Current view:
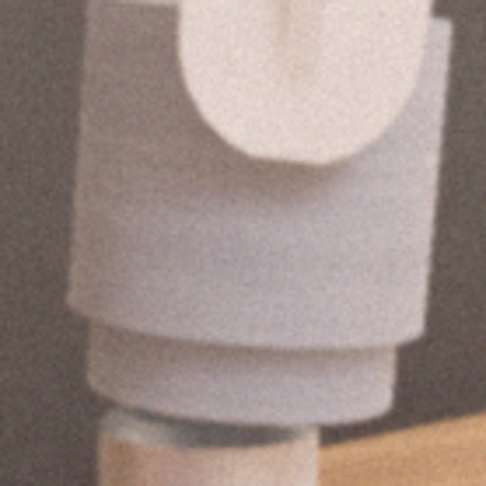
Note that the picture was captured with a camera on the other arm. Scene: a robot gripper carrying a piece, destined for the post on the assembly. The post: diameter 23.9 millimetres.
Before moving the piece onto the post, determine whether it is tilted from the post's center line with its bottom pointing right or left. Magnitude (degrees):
left, 4 degrees

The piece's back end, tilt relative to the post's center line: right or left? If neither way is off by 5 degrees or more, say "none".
none

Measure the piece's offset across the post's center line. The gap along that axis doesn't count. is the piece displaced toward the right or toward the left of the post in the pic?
toward the right
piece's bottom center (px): [239, 392]
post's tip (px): [208, 407]
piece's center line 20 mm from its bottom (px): [253, 209]
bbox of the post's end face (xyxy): [117, 389, 299, 426]
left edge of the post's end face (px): [117, 406]
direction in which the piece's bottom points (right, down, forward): [-0.08, 0.98, 0.18]
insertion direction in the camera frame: [-0.01, 0.98, 0.18]
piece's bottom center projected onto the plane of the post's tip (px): [238, 411]
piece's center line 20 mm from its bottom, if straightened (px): [241, 208]
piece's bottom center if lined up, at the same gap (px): [209, 389]
